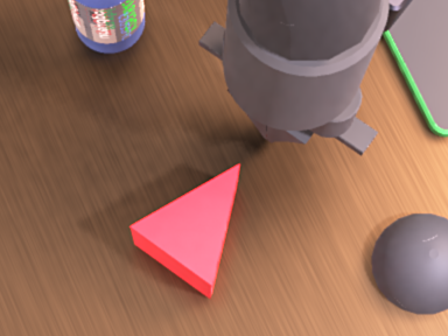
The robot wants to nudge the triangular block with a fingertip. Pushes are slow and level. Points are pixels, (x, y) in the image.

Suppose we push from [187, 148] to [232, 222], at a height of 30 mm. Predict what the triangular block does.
It slides, and turns clockwise by about 50° (seen from above).
